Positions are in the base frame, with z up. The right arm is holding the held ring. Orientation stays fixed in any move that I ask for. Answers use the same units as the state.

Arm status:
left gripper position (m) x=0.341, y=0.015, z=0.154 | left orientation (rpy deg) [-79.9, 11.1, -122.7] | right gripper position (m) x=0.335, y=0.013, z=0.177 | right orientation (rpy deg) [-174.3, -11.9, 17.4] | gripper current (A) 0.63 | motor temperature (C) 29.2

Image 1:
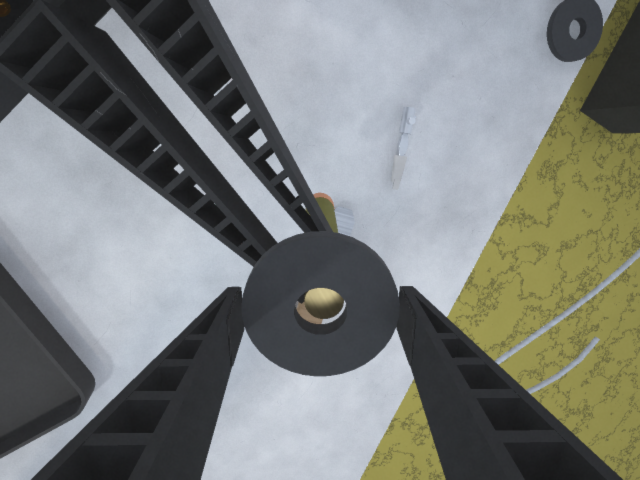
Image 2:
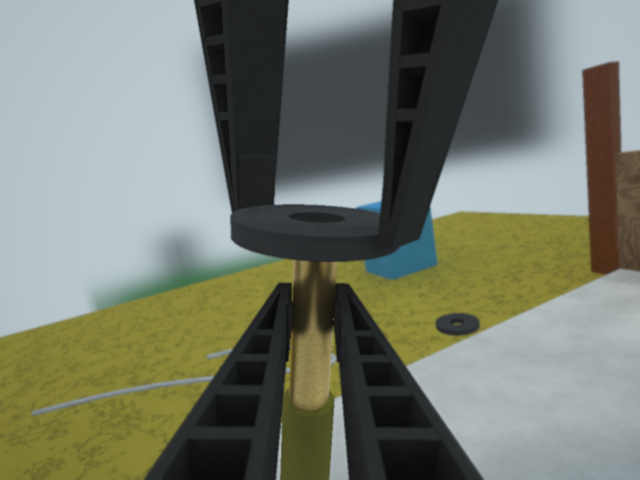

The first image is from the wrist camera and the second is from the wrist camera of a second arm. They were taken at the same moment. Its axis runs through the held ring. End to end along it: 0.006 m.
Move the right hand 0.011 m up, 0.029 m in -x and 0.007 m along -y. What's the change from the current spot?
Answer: x=-0.029, y=-0.007, z=0.011
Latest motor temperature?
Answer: 29.2 C
